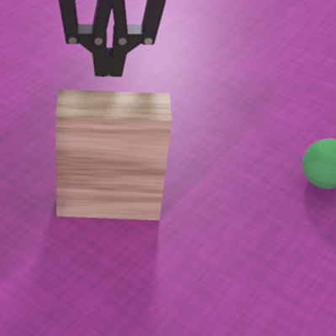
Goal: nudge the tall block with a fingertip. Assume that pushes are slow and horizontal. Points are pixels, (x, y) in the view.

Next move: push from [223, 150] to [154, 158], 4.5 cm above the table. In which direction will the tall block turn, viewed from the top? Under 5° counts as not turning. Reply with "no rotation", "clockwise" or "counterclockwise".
clockwise
